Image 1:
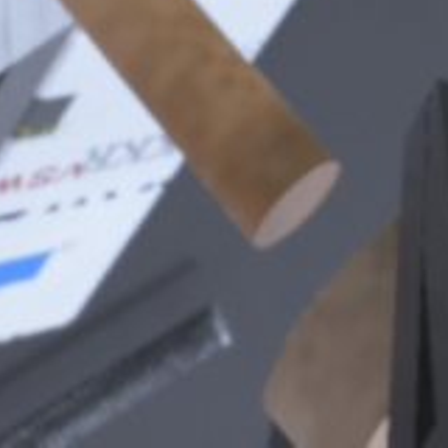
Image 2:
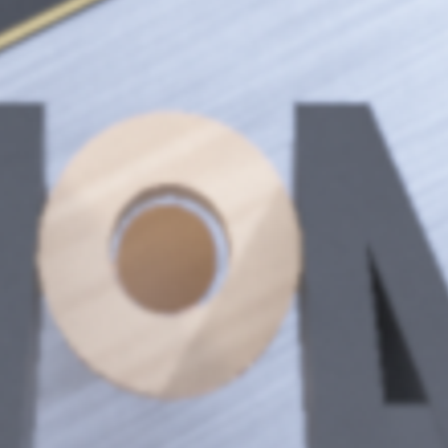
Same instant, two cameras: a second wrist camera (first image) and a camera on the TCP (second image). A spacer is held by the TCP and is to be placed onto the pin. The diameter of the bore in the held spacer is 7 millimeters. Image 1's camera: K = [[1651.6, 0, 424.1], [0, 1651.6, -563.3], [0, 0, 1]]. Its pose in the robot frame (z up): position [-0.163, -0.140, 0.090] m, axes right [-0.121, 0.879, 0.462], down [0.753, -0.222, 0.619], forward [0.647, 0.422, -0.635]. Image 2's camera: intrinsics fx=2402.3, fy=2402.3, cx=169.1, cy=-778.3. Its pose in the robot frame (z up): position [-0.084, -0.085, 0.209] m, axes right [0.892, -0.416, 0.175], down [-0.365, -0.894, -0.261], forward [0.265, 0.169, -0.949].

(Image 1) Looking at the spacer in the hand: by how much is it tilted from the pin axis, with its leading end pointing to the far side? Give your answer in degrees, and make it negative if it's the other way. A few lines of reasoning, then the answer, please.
If it were straight, the spacer would be seen about 77° from end-on
It's seen about 75° from end-on
Its rear end leans 77 - 75 = 2° to the near side, so its leading end points to the far side
So: 2
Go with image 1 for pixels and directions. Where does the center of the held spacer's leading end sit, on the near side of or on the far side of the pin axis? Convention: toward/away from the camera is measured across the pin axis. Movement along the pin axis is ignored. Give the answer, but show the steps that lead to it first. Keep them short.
Leading end at (362, 298), pin at (296, 204)
Gap along the axis ≈ 6.4 mm
Pushed straight on, it lands at (288, 207)
Its miss has a component of 4.1 px to the near side
Scale that way ≈ 5.03 px/mm
Offset = 4.1 / 5.03 = 0.8 mm
So: near side
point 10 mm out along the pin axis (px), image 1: (415, 347)
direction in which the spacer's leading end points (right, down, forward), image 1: [-0.70, -0.49, 0.52]
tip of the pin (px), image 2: (167, 257)
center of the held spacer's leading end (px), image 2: (169, 262)
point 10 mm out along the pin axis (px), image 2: (177, 237)
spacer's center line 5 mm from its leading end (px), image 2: (169, 252)
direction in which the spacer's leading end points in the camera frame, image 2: [0.00, 0.49, 0.87]
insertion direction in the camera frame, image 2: [-0.06, 0.49, 0.87]
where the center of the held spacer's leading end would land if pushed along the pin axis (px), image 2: (163, 273)
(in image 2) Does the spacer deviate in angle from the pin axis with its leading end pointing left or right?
right
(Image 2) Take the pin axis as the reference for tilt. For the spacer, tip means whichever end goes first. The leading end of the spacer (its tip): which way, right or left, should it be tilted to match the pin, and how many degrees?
Left, 3°
